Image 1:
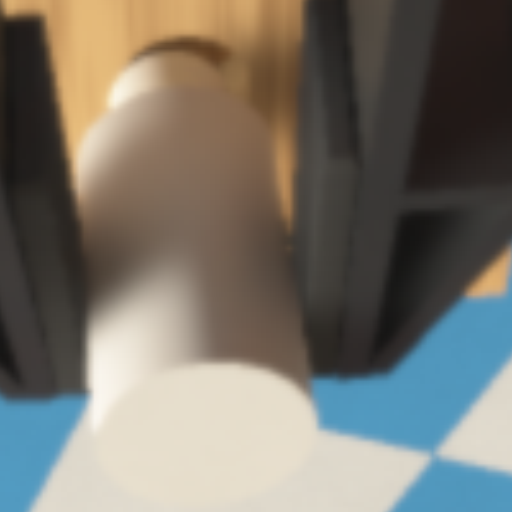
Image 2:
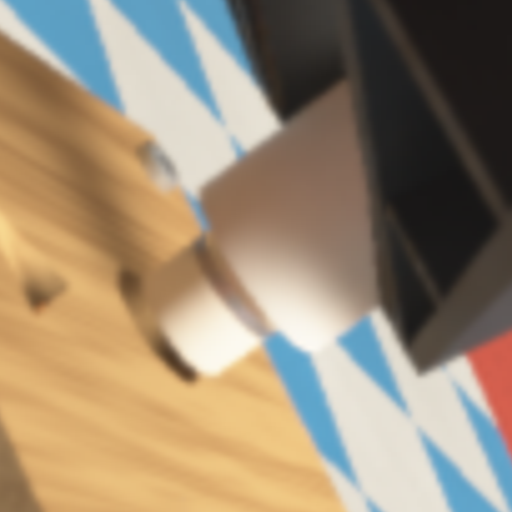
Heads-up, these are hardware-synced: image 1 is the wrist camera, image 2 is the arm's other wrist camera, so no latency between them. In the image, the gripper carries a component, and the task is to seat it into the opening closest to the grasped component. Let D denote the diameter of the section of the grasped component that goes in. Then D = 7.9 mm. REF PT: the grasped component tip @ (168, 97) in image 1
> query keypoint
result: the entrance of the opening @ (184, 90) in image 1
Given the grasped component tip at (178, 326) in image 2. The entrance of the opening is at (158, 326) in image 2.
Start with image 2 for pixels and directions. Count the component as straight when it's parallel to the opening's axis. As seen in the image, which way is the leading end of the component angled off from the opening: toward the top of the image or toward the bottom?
bottom
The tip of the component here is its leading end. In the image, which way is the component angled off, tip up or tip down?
Tip down
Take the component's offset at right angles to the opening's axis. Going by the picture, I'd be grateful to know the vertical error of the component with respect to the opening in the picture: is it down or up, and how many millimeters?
Down, 0.7 mm
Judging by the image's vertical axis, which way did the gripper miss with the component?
Down
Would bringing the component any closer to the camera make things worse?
Yes
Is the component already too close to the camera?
Yes
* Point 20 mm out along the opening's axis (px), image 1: (197, 305)
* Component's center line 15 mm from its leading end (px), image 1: (185, 256)
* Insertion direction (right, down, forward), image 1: [0.00, -0.83, 0.56]
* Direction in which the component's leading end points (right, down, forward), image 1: [-0.04, -0.83, 0.56]
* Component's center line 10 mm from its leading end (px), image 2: (300, 239)
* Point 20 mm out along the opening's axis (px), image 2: (410, 159)
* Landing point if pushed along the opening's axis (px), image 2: (160, 338)
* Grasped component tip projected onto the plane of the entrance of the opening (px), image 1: (167, 82)
